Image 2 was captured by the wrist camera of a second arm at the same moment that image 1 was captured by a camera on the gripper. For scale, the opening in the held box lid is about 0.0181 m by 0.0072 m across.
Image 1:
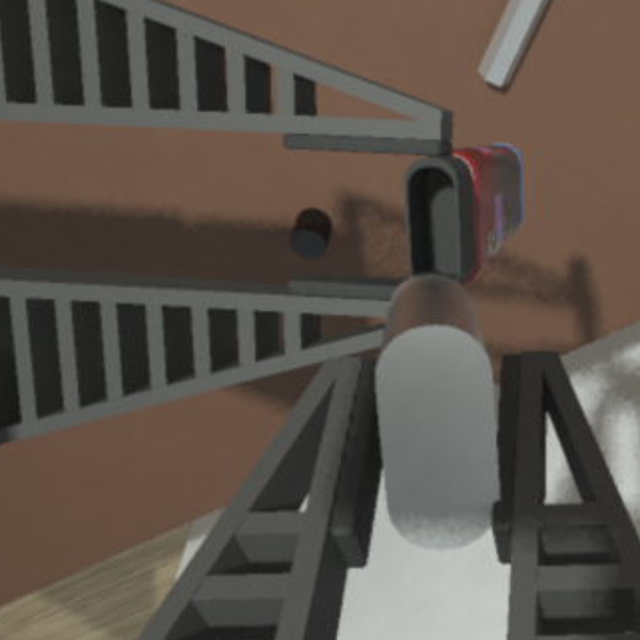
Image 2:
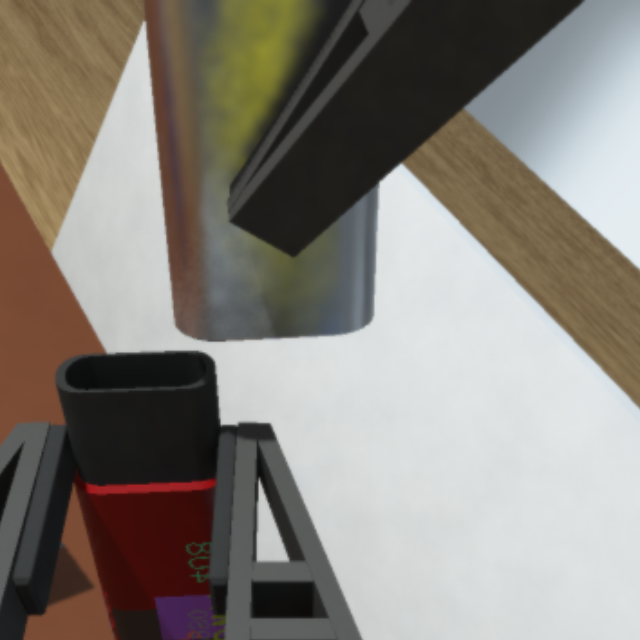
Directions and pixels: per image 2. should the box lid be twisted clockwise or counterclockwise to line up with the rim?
clockwise
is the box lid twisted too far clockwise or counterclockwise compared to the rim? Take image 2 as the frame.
counterclockwise
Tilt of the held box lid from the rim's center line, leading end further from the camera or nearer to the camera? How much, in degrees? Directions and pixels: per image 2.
Nearer, 10 degrees
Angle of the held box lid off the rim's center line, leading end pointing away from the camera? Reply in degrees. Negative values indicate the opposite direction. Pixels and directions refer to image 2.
-10
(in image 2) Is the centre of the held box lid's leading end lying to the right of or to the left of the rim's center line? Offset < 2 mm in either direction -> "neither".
Right
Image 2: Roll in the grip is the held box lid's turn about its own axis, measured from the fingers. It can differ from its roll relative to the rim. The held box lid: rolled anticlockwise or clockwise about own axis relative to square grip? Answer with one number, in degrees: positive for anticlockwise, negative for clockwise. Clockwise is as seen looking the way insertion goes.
0
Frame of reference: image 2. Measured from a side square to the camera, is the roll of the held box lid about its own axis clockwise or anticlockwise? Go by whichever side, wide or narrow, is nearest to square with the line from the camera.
Anticlockwise
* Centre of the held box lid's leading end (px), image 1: (434, 358)
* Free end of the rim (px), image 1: (432, 228)
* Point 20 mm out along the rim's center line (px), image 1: (401, 246)
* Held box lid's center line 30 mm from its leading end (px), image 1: (438, 430)
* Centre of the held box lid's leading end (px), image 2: (274, 318)
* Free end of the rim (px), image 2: (135, 370)
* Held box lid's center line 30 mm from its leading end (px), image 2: (266, 6)
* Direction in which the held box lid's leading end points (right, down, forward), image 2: [0.01, 0.84, 0.55]
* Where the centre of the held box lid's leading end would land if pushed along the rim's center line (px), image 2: (275, 362)
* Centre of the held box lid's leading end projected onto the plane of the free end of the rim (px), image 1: (442, 348)
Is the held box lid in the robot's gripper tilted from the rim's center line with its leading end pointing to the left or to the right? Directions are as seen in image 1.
Left
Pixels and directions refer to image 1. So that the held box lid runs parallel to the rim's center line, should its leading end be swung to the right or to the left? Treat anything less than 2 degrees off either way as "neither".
Right
